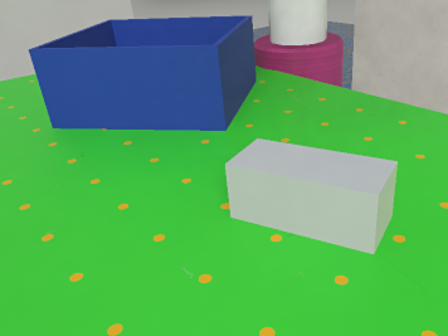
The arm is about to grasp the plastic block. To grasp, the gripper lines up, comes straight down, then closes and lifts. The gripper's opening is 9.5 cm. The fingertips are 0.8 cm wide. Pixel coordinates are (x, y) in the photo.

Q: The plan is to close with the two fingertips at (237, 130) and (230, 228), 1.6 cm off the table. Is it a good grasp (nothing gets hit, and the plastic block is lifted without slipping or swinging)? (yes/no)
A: no
